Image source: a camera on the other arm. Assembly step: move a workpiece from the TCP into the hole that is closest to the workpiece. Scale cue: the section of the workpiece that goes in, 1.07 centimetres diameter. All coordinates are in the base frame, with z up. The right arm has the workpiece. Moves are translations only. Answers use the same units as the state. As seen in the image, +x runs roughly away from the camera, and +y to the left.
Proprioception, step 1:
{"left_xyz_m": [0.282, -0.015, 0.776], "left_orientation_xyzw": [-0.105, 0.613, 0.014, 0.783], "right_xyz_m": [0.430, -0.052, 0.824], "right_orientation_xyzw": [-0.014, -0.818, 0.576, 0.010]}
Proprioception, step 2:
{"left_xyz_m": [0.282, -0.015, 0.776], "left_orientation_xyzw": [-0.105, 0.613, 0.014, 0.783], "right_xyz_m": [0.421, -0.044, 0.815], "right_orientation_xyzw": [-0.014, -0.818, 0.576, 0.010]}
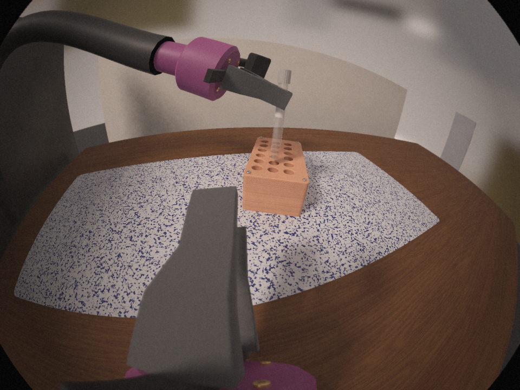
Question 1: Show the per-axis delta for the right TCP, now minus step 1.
[-0.009, 0.008, -0.009]
